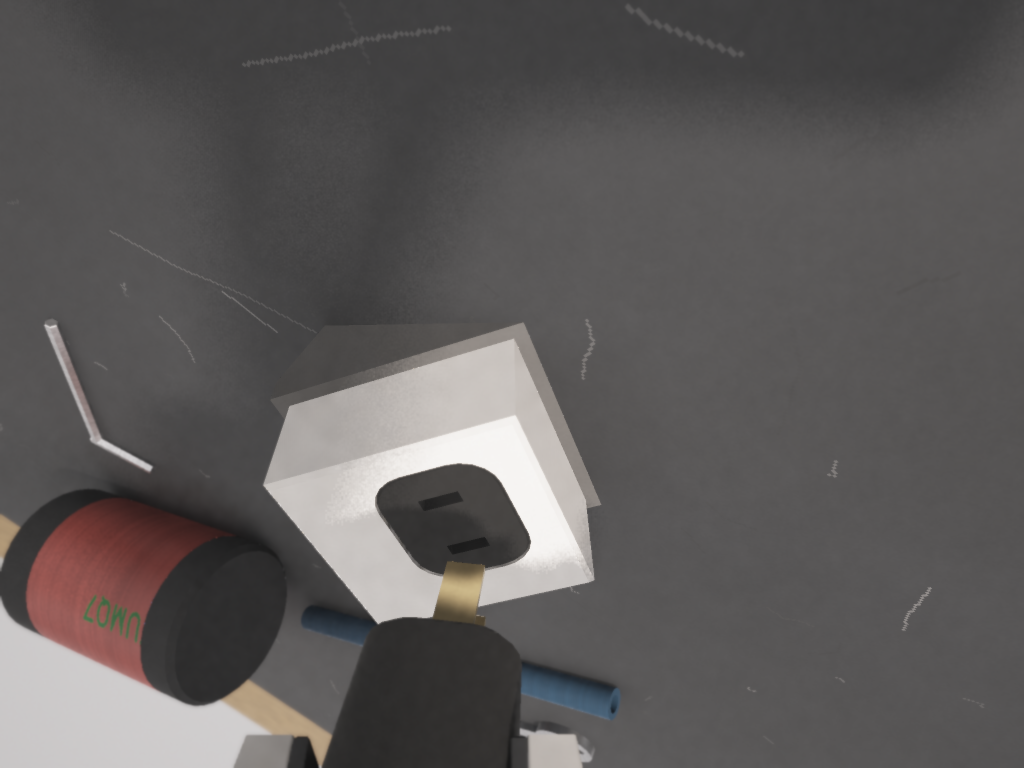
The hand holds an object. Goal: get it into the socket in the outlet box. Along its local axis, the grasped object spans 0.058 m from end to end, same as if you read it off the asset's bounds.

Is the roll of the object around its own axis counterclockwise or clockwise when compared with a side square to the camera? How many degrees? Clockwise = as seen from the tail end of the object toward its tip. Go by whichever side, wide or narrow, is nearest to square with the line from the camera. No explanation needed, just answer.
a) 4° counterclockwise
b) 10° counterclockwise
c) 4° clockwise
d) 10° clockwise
b
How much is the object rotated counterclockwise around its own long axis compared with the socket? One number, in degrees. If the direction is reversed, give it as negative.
-20
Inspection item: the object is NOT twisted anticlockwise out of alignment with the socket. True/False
True
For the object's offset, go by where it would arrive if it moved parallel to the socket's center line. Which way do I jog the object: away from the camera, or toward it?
toward
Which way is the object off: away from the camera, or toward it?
away
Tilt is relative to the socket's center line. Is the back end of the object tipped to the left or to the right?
left
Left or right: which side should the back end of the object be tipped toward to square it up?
Right
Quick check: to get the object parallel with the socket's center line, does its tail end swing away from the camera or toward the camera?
Away
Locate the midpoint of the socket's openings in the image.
(454, 524)
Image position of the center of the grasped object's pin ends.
(467, 591)
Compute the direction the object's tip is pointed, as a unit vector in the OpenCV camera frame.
[0.13, -0.55, 0.82]
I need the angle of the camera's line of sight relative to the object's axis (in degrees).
50°
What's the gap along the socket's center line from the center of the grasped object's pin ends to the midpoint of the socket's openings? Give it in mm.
10 mm
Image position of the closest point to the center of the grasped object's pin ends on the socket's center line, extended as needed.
(451, 573)
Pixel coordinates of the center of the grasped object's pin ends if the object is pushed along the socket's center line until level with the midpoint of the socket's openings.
(469, 542)
